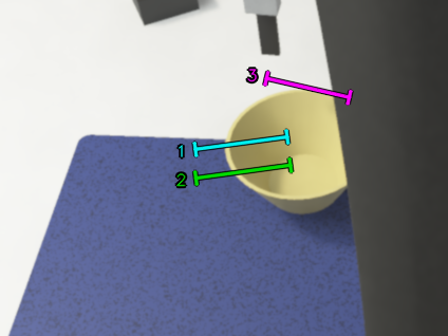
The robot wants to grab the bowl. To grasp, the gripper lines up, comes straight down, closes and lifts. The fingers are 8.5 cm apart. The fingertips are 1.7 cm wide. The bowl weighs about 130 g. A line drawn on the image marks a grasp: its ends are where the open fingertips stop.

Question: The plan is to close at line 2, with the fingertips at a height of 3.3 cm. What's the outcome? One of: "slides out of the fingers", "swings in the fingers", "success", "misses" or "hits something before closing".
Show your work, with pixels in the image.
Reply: Open fingertips: (195, 178) and (290, 165)
Way in: clear.
The fingers overlap it by 2.5 cm from their tips.
Width at the pads: 1.7 cm
Once gripped, the pads press on it about 15° from head-on.
Weight: about 130 g
Center of mass: (301, 165), 5.7 cm horizontally from the middle of where it's gripped
That's more twist than the pads can resist.
Answer: swings in the fingers
